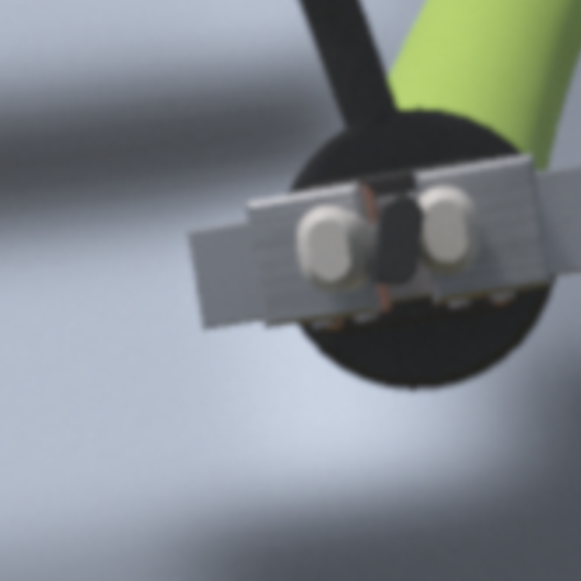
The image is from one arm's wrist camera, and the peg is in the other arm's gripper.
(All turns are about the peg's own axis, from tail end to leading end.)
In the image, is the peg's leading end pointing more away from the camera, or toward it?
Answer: toward
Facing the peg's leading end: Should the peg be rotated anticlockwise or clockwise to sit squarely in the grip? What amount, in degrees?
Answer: anticlockwise, 16°
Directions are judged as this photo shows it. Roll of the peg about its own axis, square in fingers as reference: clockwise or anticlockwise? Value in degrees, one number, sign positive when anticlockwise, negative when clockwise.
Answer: -16
